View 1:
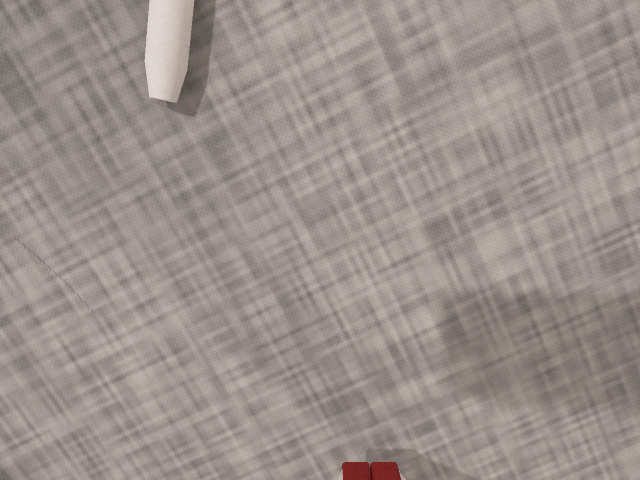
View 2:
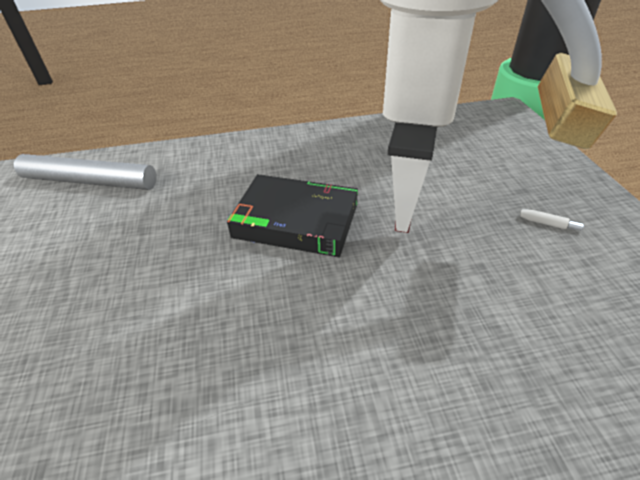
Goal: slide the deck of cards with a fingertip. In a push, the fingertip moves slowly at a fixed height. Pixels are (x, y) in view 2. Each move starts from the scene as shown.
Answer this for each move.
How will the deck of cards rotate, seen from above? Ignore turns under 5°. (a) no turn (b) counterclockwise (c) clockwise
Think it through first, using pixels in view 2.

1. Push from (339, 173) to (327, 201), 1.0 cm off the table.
Center of mass: (295, 212)
Looking along the push, its line passes 2.2 cm left of the center of mass.
Pushing on the left turns it clockwise.
Answer: c

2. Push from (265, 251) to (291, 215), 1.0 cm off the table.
Center of mass: (295, 212)
Looking along the push, its line passes 0.1 cm left of the center of mass.
That leaves almost no lever to turn it.
Answer: a

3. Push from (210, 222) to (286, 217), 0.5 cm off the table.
Center of mass: (295, 212)
Looking along the push, its line passes 0.1 cm right of the center of mass.
That leaves almost no lever to turn it.
Answer: a
